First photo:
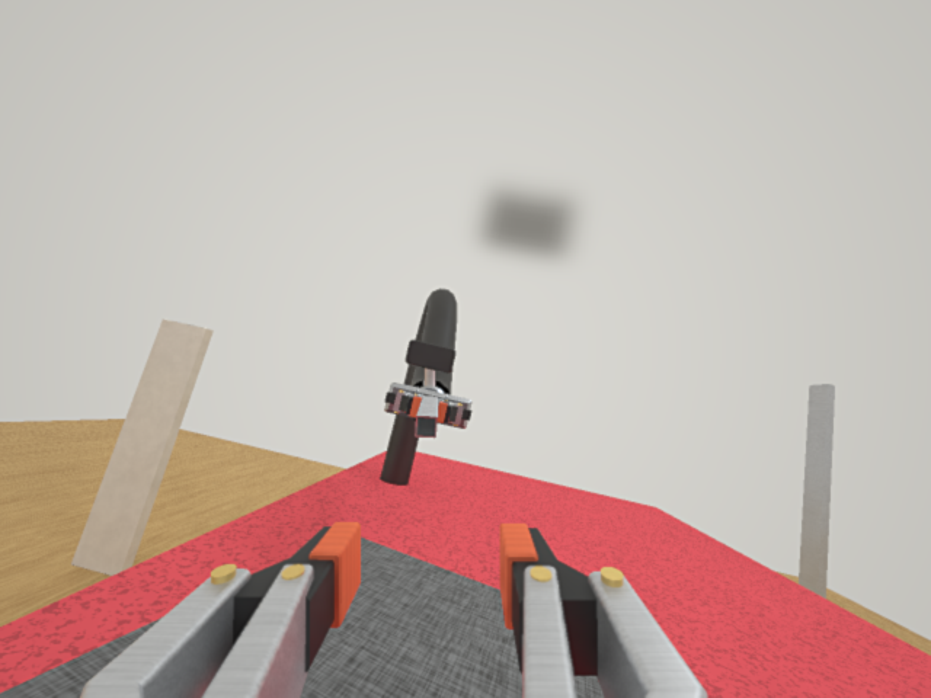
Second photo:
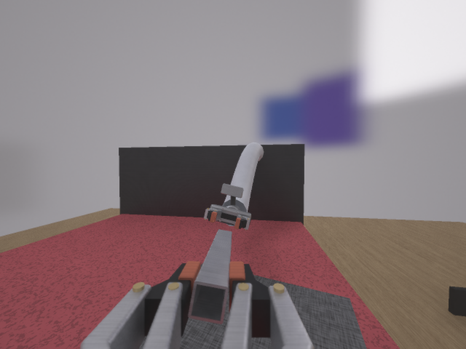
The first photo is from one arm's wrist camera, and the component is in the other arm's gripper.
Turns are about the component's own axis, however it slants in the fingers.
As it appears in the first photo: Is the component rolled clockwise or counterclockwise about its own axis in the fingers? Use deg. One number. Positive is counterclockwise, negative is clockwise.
10

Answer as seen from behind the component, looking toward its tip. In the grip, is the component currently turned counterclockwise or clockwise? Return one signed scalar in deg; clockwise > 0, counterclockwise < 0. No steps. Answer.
10

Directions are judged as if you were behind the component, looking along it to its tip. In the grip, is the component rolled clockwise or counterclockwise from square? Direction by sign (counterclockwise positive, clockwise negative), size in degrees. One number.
-10

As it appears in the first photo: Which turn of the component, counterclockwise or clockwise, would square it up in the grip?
clockwise
